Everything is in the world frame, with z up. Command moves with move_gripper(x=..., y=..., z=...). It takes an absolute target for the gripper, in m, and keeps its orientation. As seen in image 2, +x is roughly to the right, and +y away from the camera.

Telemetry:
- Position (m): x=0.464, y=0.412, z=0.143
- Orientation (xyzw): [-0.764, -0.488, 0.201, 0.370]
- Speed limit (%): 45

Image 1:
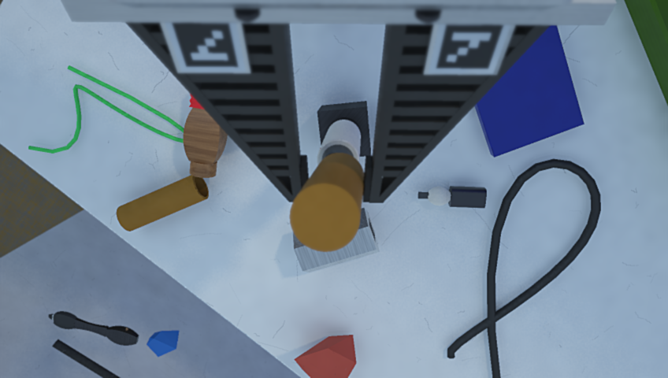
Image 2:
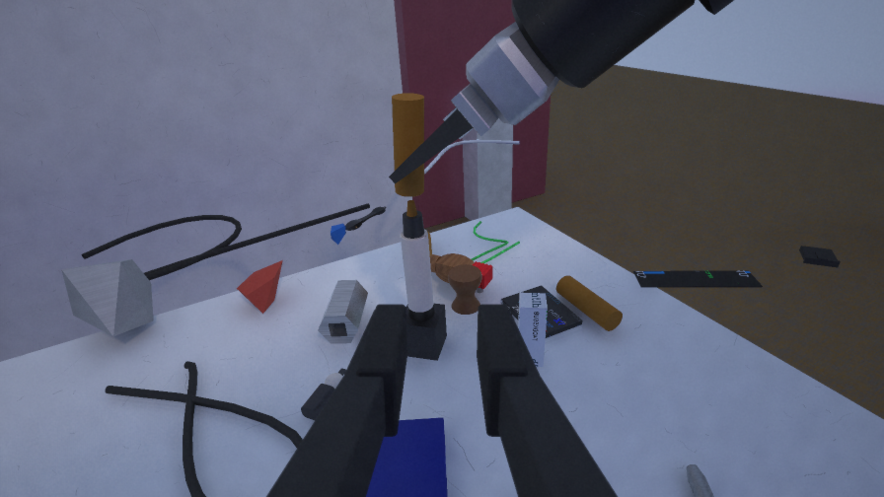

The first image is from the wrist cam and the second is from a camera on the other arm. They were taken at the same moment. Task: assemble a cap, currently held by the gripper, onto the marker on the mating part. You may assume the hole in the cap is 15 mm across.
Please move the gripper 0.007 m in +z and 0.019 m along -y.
move_gripper(x=0.464, y=0.393, z=0.150)
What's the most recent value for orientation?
[-0.764, -0.488, 0.201, 0.370]
